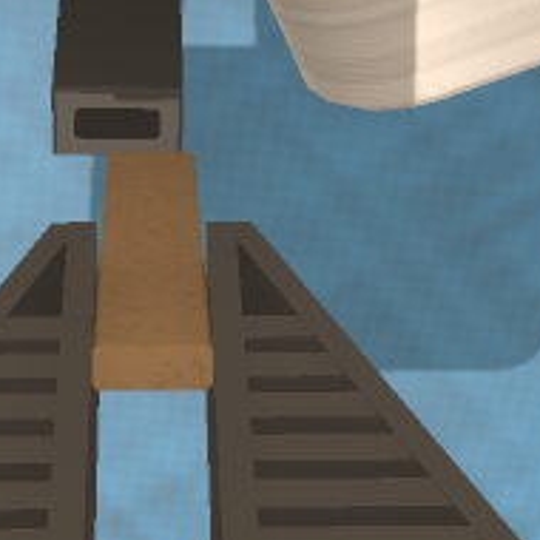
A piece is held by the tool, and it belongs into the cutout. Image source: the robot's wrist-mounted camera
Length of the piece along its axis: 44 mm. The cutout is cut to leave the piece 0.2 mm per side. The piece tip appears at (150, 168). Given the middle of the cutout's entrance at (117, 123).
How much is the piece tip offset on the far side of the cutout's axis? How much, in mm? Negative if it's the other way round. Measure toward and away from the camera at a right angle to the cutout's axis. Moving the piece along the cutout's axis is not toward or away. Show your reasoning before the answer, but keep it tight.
Tip at (150, 168), cutout at (117, 123)
Gap along the axis ≈ 6.8 mm
Pushed straight in, it lands at (150, 124)
Its miss has a component of 0.1 px further from the camera
Scale that way ≈ 9.48 px/mm
Offset = 0.1 / 9.48 = 0.0 mm
So: 0.0

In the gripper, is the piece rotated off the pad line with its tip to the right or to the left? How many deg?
0°

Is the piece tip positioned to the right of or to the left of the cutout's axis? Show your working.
Tip at (150, 168), cutout at (117, 123)
Gap along the axis ≈ 6.8 mm
Pushed straight in, it lands at (150, 124)
Its miss has a component of 33.0 px to the right
Scale that way ≈ 11.26 px/mm
Offset = 33.0 / 11.26 = 2.9 mm
So: right

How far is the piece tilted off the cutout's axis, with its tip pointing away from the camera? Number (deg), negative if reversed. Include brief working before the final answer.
If it were straight, the piece would be seen about 35° from end-on
It's seen about 16° from end-on
Its back end leans 35 - 16 = 19° nearer to the camera, so its tip points further from the camera
So: +19
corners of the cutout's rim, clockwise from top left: (73, 108), (161, 108), (160, 139), (73, 138)
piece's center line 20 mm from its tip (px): (151, 244)
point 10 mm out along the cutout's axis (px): (115, 190)
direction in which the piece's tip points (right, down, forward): [-0.01, -0.12, 0.99]
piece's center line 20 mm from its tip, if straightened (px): (151, 321)
